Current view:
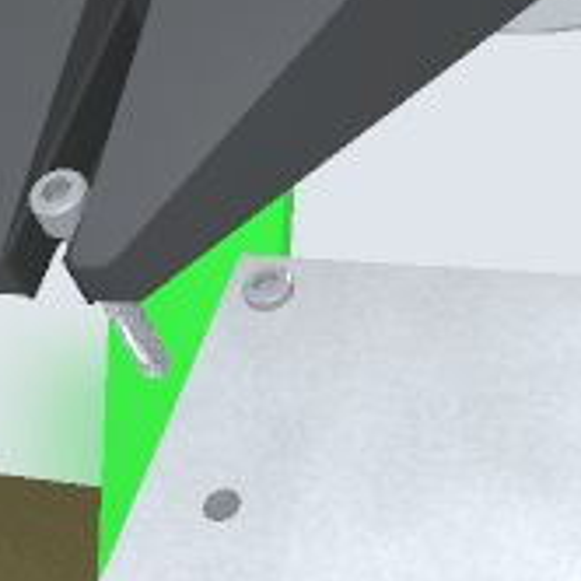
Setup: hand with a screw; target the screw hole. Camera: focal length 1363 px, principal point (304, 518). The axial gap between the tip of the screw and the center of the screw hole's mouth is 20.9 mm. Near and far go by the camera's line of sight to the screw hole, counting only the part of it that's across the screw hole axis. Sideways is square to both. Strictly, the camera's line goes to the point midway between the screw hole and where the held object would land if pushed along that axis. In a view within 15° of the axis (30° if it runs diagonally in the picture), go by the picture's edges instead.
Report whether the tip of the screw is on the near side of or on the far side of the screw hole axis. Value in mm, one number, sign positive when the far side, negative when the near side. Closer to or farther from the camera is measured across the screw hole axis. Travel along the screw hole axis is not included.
+1.1
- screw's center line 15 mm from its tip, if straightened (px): (98, 249)
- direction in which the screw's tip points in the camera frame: [0.24, 0.49, 0.84]
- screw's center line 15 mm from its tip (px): (95, 259)
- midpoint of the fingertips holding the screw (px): (47, 281)
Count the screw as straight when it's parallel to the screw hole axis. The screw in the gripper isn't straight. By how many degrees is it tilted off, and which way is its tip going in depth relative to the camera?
4°, tip away from the camera
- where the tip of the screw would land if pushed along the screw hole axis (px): (221, 495)
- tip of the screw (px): (156, 366)
